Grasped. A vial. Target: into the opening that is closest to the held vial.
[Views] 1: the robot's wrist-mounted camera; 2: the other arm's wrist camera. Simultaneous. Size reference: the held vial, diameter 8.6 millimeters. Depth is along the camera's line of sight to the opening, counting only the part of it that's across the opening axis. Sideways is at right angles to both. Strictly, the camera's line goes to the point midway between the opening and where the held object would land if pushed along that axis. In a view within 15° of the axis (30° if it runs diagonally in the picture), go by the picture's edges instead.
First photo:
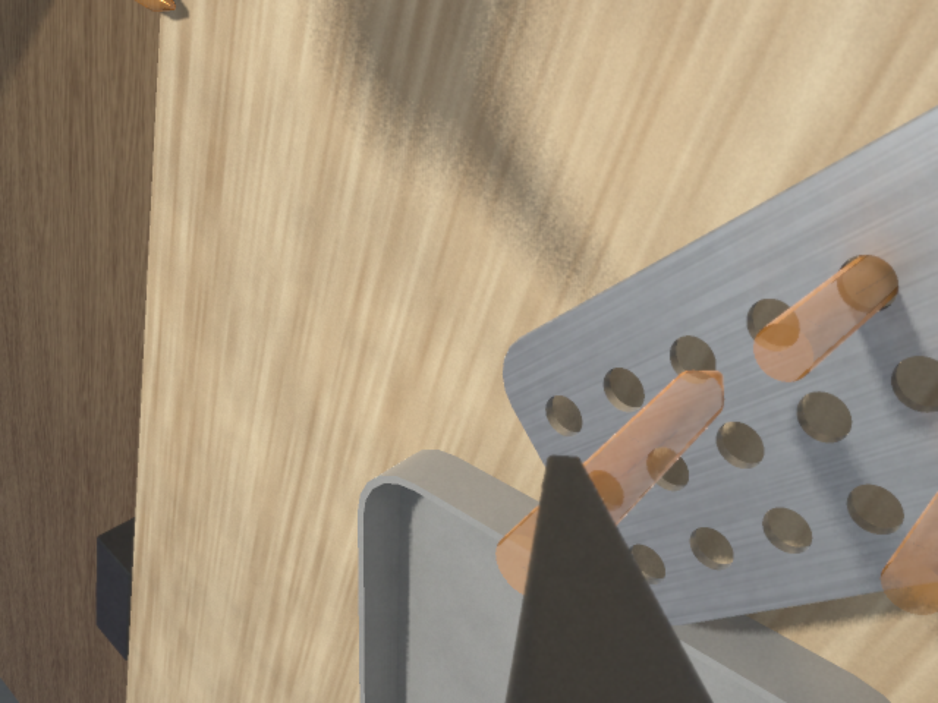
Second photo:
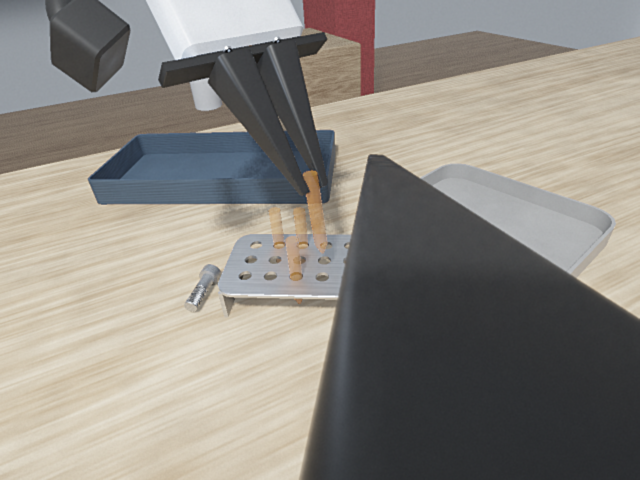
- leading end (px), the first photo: [716, 376]
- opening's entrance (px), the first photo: [772, 325]
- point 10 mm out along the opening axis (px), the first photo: [746, 344]
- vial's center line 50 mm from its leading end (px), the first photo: [560, 532]
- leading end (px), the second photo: [322, 252]
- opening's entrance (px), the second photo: [322, 276]
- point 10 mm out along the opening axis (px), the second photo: [321, 265]
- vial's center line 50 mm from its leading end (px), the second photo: [312, 185]
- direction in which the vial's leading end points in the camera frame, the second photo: [0.13, 0.84, 0.53]
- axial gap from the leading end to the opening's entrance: 20.3 mm
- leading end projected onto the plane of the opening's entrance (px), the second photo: [324, 275]
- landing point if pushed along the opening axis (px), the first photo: [771, 334]

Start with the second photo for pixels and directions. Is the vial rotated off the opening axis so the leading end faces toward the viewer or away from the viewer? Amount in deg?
toward, 4°

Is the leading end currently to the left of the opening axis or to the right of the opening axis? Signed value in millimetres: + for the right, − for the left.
+1.3

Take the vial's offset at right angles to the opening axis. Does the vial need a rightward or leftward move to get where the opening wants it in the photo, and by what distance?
Leftward, 1.3 mm

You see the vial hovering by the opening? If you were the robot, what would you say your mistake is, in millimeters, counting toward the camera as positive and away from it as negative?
-1.3 mm

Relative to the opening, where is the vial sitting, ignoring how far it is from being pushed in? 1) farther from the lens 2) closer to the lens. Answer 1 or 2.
1

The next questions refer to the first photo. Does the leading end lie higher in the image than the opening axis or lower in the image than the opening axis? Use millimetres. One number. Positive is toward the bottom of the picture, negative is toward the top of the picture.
+1.2
